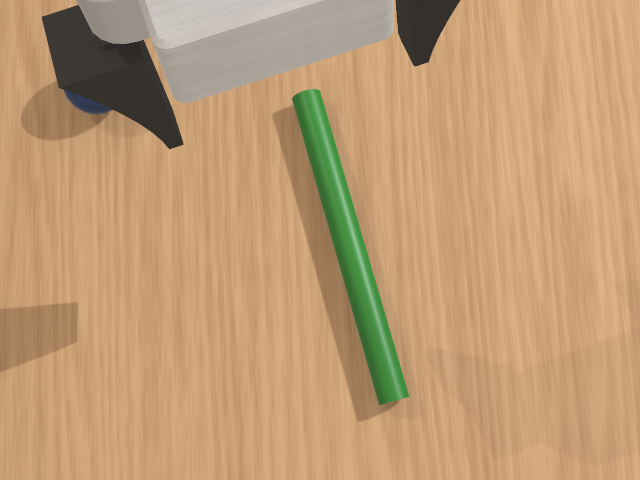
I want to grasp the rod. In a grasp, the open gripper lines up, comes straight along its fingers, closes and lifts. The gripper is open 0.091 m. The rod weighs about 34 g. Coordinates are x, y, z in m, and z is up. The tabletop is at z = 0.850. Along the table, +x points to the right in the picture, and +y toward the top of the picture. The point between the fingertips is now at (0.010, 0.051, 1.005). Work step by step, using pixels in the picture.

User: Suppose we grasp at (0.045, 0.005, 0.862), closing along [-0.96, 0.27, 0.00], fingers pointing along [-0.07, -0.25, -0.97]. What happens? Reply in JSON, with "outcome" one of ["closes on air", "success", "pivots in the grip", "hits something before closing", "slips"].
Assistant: Open fingertips: (285, 250) and (450, 295)
Their height above the table: 0.012 m
Way in: clear.
The fingers overlap it by 0.007 m from their tips.
They meet a corner or a slope.
That's too steep for friction to hold.
Answer: {"outcome": "slips"}
